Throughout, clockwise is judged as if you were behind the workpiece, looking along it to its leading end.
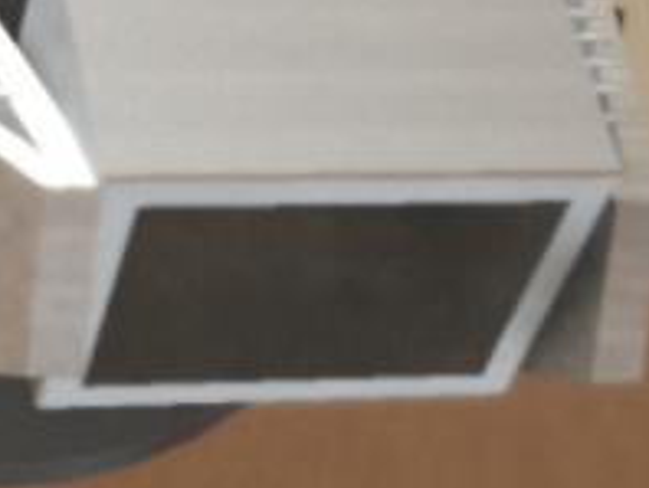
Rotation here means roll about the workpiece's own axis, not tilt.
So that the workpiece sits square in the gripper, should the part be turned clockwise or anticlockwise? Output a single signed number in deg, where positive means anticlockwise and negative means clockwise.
5
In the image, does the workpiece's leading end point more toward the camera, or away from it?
toward
